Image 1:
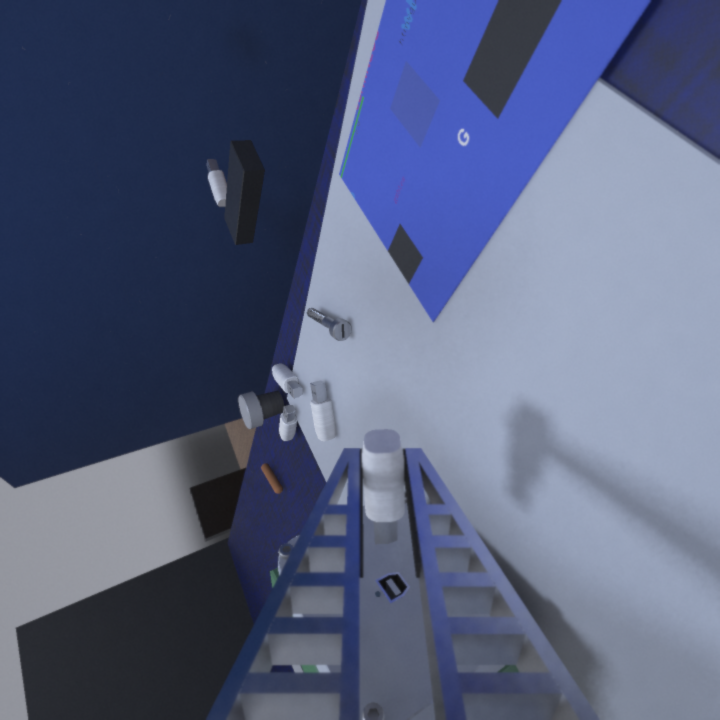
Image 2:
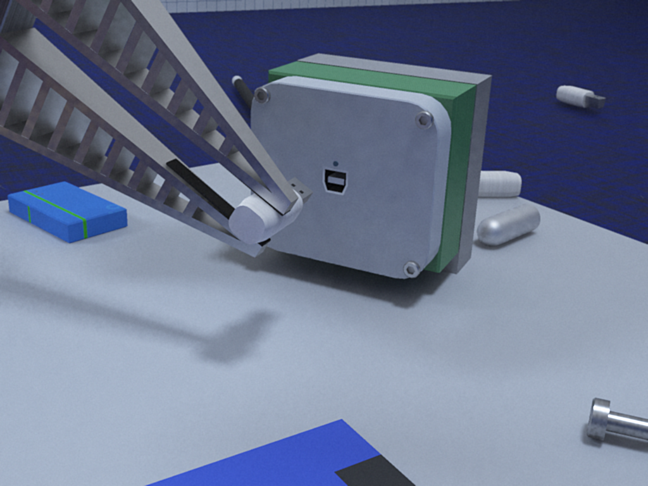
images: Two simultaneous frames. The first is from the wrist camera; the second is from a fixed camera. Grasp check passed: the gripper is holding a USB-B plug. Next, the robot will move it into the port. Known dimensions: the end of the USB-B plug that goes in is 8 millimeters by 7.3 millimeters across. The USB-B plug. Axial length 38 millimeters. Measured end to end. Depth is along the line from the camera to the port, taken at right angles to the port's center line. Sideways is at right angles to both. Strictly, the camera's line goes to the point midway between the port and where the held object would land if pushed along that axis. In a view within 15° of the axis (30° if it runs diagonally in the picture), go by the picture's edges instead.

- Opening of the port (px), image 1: [393, 585]
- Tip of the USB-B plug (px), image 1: [385, 534]
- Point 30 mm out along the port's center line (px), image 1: [397, 527]
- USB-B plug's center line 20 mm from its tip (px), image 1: [383, 487]
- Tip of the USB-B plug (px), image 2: [298, 192]
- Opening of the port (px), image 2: [335, 181]
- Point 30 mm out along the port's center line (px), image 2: [296, 205]
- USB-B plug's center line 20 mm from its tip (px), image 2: [272, 208]
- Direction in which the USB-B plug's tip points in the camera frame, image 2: [0.38, -0.31, 0.87]
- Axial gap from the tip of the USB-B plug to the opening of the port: 29.3 mm
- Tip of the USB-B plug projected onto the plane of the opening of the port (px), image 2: [336, 169]
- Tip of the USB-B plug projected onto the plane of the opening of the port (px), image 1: [383, 590]

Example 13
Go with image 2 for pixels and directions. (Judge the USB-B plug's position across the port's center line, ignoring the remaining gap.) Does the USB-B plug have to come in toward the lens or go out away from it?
out

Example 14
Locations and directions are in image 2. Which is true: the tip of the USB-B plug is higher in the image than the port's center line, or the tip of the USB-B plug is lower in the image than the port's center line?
Higher

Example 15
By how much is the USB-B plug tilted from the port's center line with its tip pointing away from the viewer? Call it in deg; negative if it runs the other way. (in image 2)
3.8

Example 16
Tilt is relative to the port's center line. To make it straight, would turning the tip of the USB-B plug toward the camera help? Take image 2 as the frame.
Yes

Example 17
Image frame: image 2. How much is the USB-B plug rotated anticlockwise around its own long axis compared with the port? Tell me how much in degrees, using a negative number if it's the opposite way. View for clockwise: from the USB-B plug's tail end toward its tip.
-30.6

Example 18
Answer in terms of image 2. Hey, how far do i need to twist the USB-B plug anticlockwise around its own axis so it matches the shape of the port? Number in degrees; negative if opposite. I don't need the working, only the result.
30.6

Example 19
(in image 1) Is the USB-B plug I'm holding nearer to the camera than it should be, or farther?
It's nearer than it should be.

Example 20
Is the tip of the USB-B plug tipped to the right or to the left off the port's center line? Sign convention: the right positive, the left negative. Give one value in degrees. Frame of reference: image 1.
3.6

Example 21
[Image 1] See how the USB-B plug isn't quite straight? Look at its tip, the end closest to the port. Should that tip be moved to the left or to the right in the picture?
Left
